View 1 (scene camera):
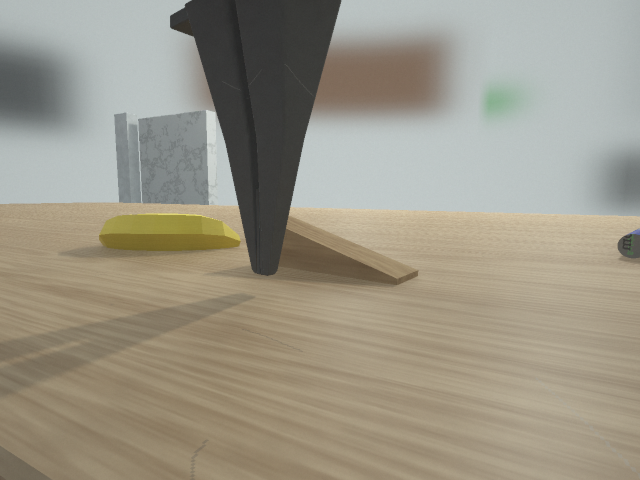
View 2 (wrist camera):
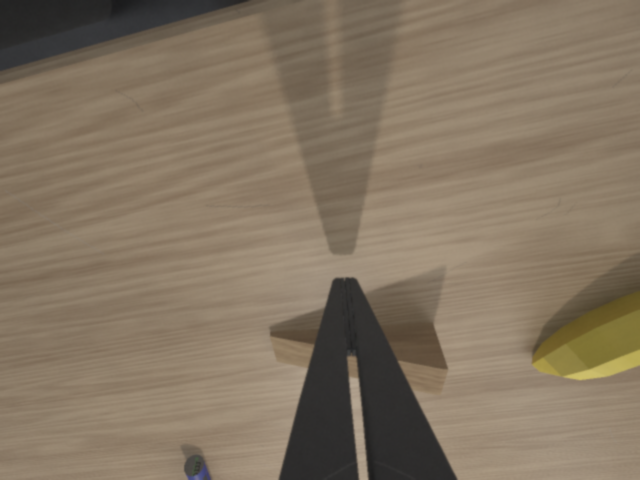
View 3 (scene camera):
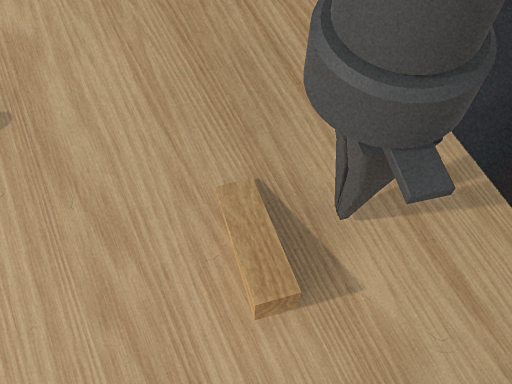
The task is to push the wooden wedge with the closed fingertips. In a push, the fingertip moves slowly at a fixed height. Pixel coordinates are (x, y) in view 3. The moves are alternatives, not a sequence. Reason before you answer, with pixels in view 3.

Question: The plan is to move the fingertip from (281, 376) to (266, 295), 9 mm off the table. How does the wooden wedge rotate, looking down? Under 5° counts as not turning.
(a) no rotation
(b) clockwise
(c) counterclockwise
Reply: Center of mass: (259, 256)
The line of the push goes through the center of mass.
That leaves almost no lever to turn it.
Answer: a

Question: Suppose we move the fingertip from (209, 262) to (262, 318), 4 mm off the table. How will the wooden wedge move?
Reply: Center of mass: (259, 256)
Looking along the push, its line passes 22 mm right of the center of mass.
Pushing on the right turns it counterclockwise.
Answer: It slides, and turns counterclockwise by about 10° (seen from above).
